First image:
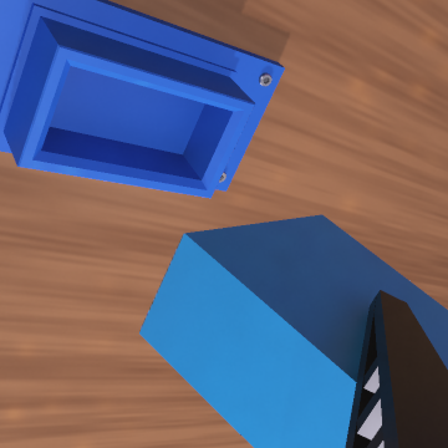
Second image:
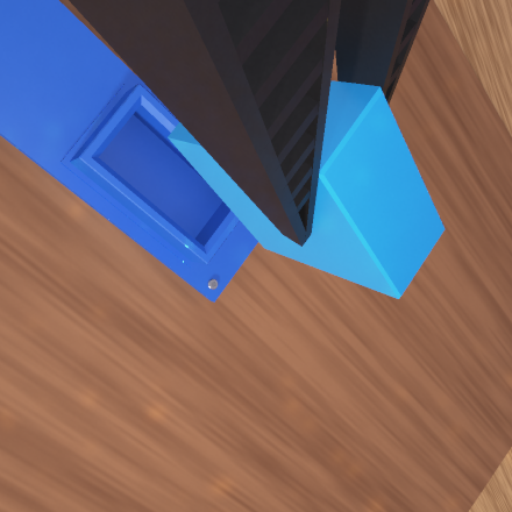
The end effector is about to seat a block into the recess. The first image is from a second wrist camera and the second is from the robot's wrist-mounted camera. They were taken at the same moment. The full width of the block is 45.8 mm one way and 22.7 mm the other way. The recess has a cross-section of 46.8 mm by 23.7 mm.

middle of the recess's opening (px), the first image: (146, 133)
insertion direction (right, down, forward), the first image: [-0.52, -0.57, 0.64]
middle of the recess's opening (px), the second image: (175, 178)
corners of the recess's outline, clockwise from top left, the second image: (142, 103), (242, 197), (205, 246), (99, 156)
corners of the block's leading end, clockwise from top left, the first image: (183, 233), (316, 215), (278, 287), (141, 327)
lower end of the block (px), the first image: (238, 265)
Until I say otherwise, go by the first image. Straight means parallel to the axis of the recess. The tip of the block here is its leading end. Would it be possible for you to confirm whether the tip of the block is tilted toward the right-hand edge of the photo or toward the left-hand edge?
It is tilted toward the left-hand edge.
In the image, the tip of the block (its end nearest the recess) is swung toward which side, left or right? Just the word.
left
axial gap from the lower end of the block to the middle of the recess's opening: 5.88 cm
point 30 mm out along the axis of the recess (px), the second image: (205, 173)
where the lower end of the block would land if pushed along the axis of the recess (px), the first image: (146, 131)
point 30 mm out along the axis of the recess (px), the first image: (187, 193)
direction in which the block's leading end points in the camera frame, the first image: [-0.74, -0.56, 0.37]
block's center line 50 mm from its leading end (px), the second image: (383, 203)
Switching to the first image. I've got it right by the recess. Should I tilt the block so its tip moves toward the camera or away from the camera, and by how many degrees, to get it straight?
Tip away from the camera, 15°
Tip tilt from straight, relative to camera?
15° toward the camera.
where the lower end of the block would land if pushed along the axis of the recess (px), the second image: (176, 177)
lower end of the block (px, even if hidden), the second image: (243, 166)
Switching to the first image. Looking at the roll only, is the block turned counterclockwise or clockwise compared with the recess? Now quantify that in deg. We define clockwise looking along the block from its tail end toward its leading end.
0°
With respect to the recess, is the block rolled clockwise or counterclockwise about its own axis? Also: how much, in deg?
0°
